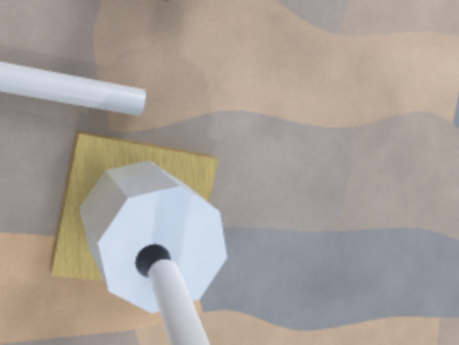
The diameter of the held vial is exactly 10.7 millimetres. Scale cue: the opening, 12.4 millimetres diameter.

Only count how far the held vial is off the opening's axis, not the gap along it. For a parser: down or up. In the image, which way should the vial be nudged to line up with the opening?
up

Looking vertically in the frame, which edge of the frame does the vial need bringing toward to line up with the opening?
The top edge

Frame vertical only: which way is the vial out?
Toward the bottom

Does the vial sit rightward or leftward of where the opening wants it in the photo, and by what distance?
Rightward, 3.2 mm

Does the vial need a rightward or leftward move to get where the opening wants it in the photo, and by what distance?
Leftward, 3.2 mm

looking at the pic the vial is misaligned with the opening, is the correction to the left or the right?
to the left

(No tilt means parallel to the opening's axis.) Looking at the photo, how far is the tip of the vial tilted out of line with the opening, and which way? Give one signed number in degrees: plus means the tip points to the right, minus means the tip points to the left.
5°

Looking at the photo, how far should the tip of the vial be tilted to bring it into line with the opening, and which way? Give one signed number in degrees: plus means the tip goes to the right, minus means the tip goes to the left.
-5°

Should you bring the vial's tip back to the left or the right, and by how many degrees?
The left, 5°

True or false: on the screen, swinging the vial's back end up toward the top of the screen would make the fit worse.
False
